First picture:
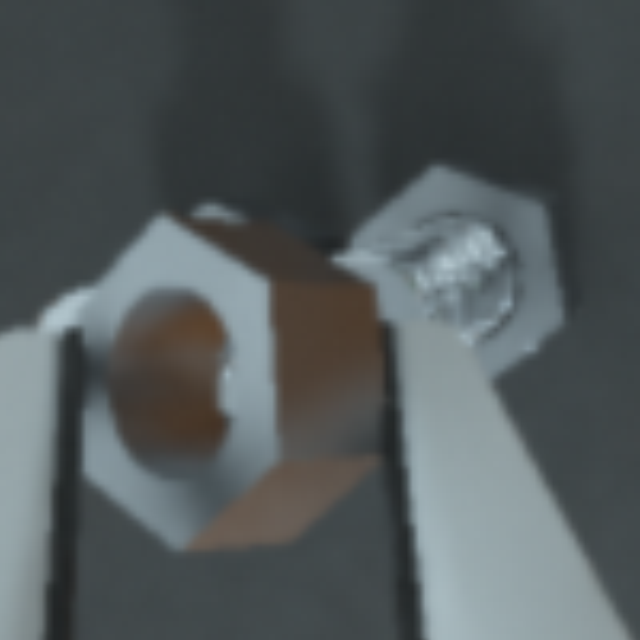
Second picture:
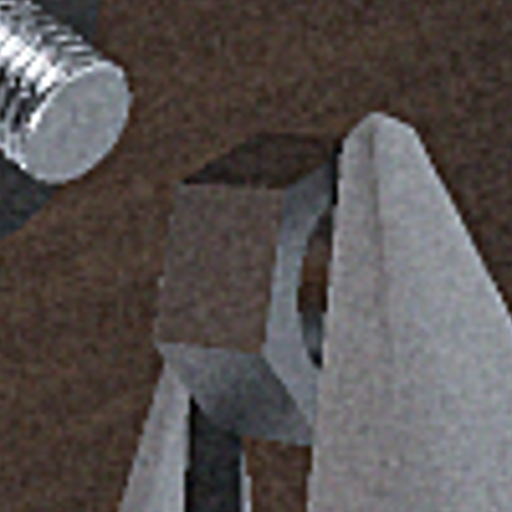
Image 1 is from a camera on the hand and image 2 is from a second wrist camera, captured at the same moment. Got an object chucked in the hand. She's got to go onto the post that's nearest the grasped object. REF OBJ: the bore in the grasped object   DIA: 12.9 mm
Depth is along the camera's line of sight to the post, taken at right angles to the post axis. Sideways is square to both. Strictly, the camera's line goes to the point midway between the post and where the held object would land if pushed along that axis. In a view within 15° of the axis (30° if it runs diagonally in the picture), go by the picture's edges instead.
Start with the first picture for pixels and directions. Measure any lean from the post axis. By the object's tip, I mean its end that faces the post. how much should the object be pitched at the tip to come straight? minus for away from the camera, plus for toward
-21°
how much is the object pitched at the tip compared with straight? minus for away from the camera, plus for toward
+21°
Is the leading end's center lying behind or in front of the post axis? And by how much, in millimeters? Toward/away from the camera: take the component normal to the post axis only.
in front, 0.8 mm
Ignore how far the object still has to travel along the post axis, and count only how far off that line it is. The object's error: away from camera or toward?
Toward the camera.
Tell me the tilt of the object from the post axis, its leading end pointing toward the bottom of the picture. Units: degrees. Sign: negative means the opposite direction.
+18
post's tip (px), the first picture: (358, 325)
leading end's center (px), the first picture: (283, 381)
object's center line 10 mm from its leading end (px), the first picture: (171, 382)
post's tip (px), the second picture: (80, 125)
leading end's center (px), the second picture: (235, 276)
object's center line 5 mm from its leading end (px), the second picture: (288, 281)
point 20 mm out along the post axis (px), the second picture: (236, 250)
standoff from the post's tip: 21.3 mm
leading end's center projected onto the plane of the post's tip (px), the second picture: (69, 140)
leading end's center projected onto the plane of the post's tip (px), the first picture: (374, 336)
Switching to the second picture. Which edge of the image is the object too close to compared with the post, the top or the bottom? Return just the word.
bottom
